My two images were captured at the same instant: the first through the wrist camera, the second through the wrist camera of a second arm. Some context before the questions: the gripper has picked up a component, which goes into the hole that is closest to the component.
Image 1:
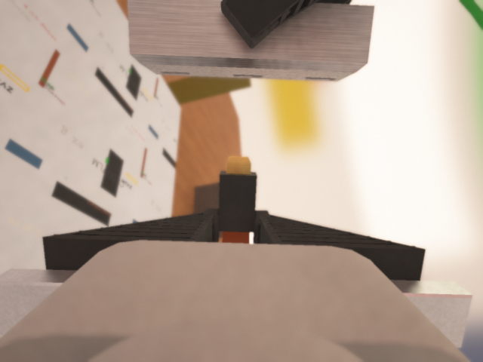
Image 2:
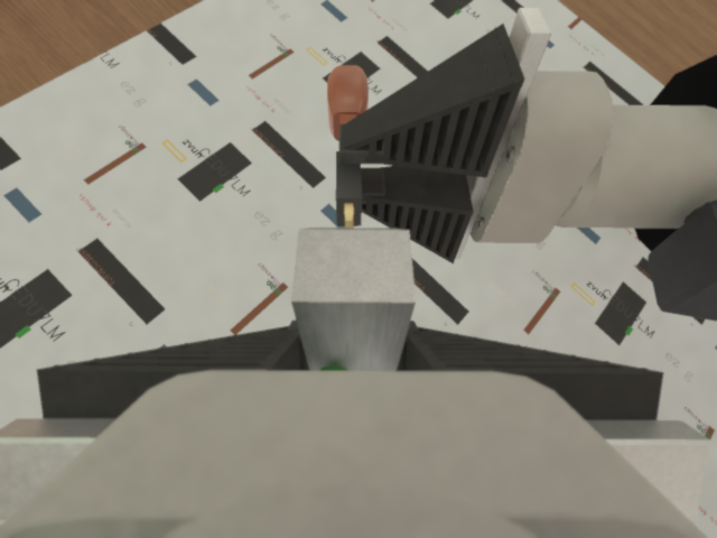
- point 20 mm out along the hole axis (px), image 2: (338, 247)
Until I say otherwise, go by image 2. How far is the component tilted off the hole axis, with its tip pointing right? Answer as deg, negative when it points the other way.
1
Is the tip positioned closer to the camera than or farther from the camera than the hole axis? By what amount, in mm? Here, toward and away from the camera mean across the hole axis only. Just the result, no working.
farther, 2 mm
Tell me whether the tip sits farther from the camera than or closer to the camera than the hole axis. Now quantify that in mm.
farther, 2 mm
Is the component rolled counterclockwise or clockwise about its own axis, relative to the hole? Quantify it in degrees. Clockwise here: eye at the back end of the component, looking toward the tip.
0 degrees
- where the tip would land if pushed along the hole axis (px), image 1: (241, 74)
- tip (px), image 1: (239, 156)
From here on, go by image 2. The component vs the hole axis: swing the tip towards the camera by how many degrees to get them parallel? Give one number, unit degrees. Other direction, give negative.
0
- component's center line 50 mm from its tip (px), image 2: (348, 128)
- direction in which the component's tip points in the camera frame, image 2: [0.02, 0.84, -0.54]
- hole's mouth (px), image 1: (247, 76)
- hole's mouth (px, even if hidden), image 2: (336, 305)
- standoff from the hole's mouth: 30 mm
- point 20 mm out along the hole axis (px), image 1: (245, 131)
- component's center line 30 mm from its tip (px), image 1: (236, 230)
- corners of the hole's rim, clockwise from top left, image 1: (232, 74), (262, 75), (261, 77), (233, 76)
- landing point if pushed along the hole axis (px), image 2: (347, 308)
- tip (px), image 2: (349, 227)
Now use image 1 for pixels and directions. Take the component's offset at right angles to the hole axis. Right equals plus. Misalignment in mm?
-2 mm
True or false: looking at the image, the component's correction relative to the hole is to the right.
True
